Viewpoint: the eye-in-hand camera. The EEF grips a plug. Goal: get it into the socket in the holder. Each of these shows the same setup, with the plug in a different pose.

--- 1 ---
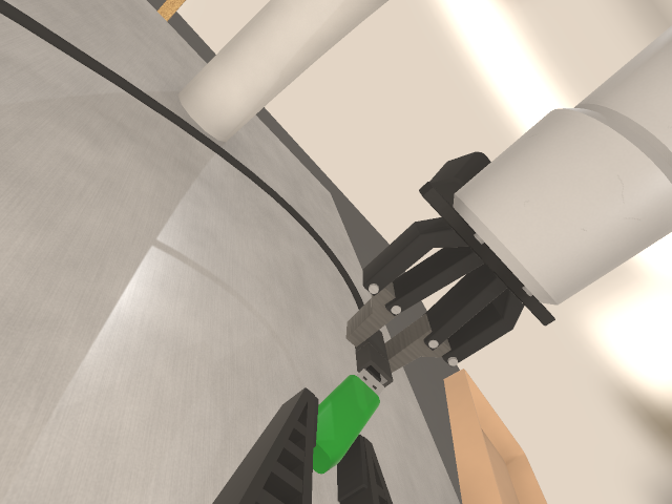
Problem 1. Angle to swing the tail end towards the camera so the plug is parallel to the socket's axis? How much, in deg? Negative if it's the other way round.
-19
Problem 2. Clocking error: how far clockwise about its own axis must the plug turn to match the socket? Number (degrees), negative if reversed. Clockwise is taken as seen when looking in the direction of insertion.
17
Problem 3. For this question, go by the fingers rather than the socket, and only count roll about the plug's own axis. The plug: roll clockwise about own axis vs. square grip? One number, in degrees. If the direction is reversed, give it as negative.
-20
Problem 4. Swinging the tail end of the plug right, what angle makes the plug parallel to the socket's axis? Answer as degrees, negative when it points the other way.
24
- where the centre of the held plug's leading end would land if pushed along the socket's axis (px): (370, 373)
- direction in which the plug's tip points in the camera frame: [0.45, -0.08, 0.89]

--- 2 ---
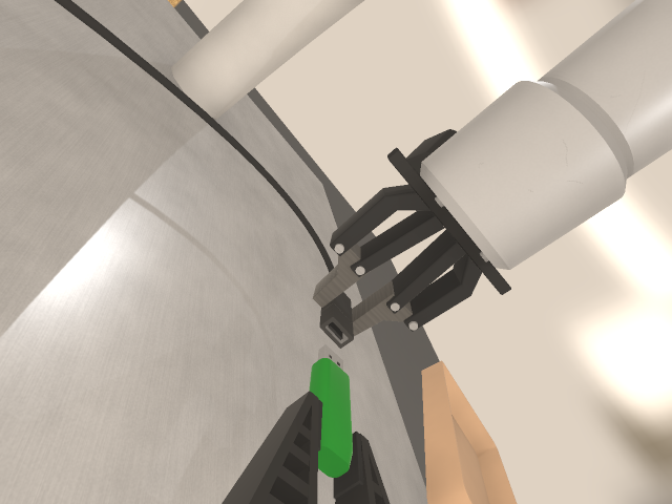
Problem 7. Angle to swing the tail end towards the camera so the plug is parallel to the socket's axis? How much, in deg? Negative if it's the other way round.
0
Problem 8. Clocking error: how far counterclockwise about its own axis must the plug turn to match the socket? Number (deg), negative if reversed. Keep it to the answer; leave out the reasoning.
-3
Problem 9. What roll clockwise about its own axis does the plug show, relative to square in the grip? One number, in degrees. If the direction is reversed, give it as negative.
0
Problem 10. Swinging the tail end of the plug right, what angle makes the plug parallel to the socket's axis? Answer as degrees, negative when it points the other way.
0
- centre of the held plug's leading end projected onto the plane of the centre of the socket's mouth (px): (331, 339)
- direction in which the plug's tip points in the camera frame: [0.00, -0.34, 0.94]

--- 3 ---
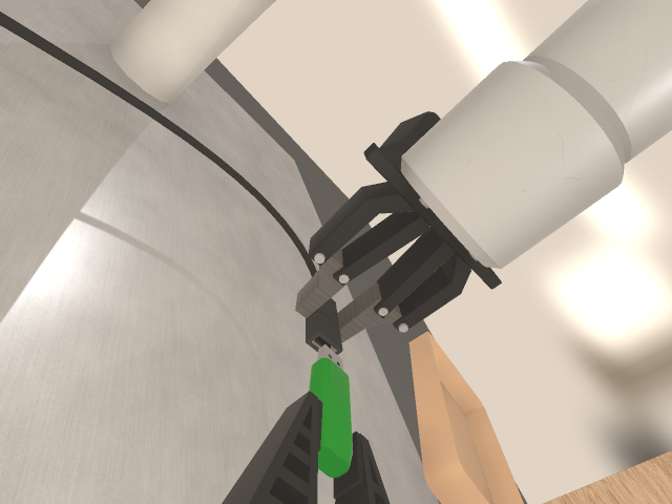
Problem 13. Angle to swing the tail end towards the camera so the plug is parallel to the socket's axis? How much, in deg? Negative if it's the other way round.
-5
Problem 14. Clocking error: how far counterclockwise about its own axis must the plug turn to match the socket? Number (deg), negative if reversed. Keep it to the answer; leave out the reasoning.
0
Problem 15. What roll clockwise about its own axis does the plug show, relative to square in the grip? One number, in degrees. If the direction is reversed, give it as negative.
0
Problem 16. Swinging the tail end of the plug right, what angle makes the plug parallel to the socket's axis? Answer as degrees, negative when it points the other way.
4
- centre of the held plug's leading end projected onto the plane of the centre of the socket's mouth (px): (330, 351)
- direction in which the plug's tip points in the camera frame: [0.00, -0.34, 0.94]

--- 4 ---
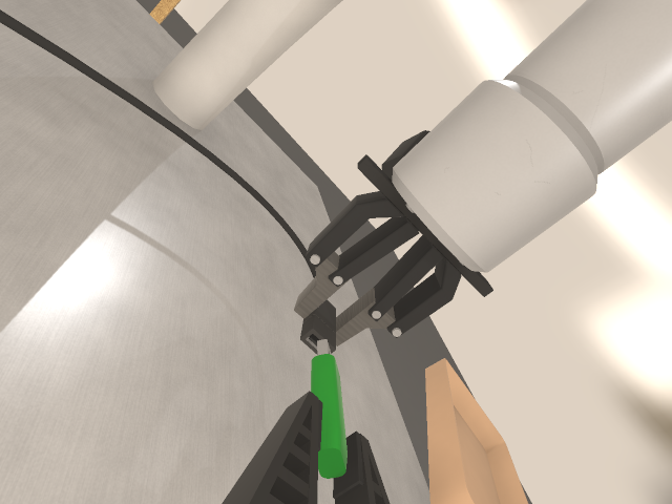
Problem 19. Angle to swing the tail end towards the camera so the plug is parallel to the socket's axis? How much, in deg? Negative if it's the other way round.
3
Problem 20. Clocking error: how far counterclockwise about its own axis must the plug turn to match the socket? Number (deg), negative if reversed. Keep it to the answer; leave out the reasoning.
31
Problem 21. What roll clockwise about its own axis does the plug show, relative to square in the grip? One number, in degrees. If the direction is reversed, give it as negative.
31
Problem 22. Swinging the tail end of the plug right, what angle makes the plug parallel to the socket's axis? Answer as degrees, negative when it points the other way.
-4
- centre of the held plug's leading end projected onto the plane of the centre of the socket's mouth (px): (325, 338)
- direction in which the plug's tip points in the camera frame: [-0.06, -0.40, 0.91]

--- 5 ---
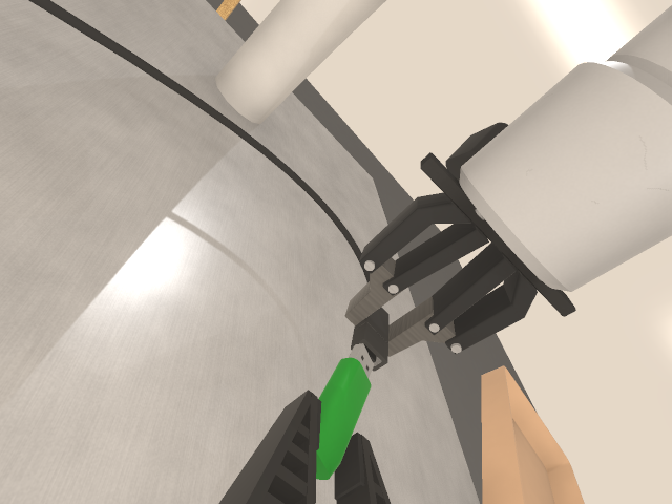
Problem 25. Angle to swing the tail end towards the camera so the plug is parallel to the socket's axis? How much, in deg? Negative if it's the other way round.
4
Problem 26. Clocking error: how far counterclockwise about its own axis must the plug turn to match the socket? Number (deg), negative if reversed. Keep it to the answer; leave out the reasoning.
18
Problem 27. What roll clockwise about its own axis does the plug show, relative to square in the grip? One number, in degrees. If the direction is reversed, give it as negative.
15
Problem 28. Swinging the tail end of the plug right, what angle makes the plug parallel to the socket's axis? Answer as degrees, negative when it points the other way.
13
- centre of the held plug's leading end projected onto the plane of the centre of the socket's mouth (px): (365, 351)
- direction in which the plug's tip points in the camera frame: [0.38, -0.39, 0.84]

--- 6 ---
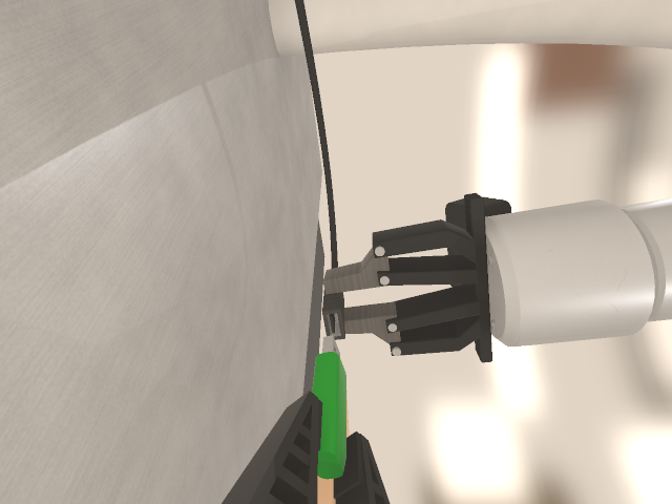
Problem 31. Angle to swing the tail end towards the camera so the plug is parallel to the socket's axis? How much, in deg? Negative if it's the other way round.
7
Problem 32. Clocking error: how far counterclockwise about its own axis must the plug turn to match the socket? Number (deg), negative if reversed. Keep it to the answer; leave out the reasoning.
-8
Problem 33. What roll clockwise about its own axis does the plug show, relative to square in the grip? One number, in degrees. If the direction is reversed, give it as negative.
27
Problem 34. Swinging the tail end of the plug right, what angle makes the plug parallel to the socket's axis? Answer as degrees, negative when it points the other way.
1
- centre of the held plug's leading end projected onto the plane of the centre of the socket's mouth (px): (332, 332)
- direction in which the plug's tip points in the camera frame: [0.02, -0.46, 0.89]

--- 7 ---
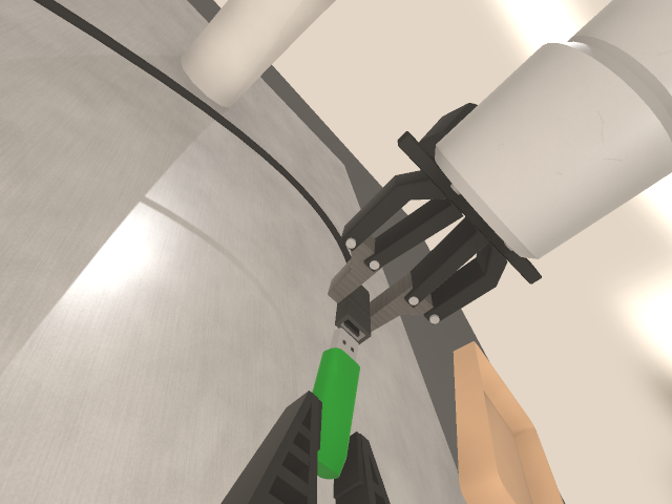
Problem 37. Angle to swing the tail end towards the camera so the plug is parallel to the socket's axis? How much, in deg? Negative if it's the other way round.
13
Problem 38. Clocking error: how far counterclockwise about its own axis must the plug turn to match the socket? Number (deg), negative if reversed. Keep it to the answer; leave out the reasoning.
4
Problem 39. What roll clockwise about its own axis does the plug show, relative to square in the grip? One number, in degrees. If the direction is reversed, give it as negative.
4
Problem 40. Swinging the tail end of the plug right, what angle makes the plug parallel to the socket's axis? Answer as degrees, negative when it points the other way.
7
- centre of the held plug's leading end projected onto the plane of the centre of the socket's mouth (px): (347, 322)
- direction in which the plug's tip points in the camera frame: [0.19, -0.59, 0.78]

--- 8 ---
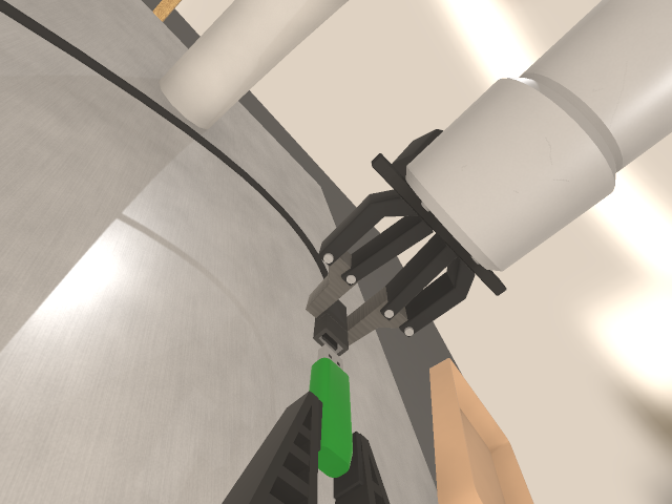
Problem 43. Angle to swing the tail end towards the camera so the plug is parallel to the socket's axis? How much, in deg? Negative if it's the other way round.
0
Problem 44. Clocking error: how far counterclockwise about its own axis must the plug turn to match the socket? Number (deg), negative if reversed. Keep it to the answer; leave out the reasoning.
0
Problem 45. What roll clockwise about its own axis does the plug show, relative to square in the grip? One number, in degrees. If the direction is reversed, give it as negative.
0
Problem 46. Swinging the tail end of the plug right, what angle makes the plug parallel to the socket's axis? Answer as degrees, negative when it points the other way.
0
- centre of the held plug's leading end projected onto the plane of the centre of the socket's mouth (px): (331, 343)
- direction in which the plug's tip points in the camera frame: [0.00, -0.34, 0.94]
